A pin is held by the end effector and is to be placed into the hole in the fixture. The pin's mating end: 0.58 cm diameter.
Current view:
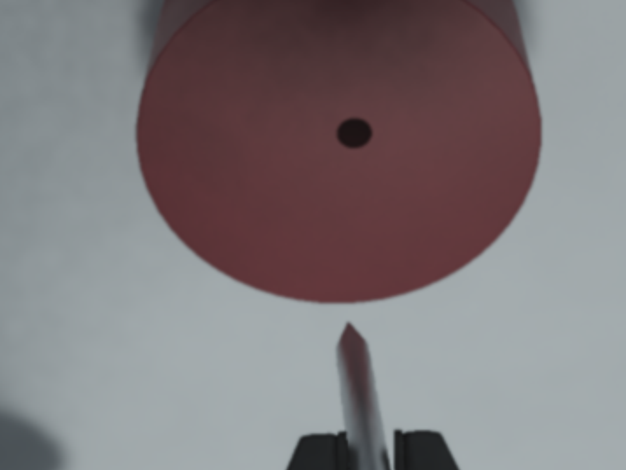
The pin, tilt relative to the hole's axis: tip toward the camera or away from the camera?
away
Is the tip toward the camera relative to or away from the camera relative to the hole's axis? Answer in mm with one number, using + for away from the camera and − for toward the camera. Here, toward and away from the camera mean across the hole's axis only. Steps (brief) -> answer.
Tip at [348, 323], hole at [354, 133]
Gap along the axis ≈ 59.6 mm
Pushed straight in, it lands at [345, 120]
Its miss has a component of 13.4 px toward the camera
Scale that way ≈ 3.89 px/mm
Offset = 13.4 / 3.89 = 3.4 mm
=> -3.4
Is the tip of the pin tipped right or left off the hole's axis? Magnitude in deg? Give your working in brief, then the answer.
Tip at [348, 323]
30 mm back along its center line: [363, 426]
If it were straight, that would be at [350, 468]
The difference has a component of 13.9 px right
At about 6.59 px/mm, that's 13.9 / 6.59 = 2.1 mm
Its rear end leans asin(2.1 / 30) = 4° that way, so its tip points left
=> left, 4°
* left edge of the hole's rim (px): [336, 133]
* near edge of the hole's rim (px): [354, 117]
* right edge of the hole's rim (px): [372, 132]
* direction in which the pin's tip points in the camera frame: [-0.06, -0.59, 0.80]
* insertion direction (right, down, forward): [0.00, -0.81, 0.58]
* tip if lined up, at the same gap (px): [359, 336]
